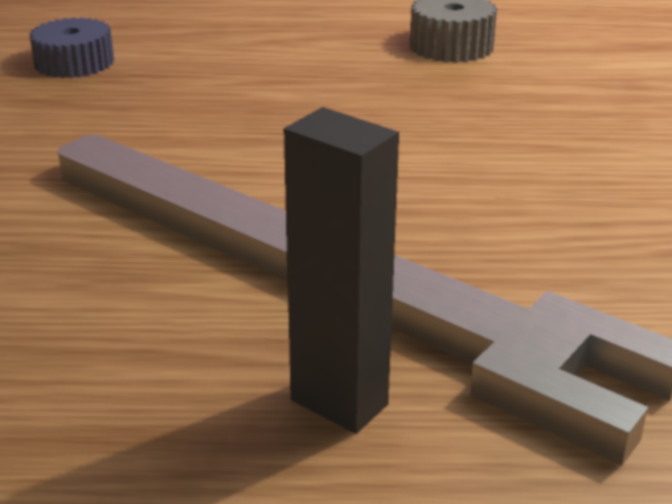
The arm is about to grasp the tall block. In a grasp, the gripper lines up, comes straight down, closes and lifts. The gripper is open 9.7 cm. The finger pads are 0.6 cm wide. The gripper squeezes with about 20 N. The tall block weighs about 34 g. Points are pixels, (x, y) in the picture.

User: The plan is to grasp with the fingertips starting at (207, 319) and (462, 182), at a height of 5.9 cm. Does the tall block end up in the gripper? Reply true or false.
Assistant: true
